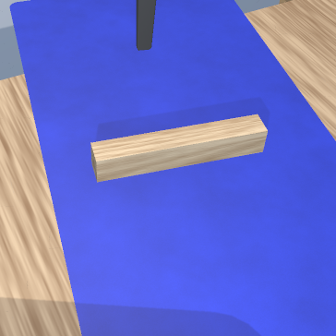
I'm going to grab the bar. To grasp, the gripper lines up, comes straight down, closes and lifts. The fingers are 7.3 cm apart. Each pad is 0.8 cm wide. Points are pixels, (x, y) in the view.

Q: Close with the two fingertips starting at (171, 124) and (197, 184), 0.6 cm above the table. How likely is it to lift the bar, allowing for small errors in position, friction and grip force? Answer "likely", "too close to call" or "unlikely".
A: likely
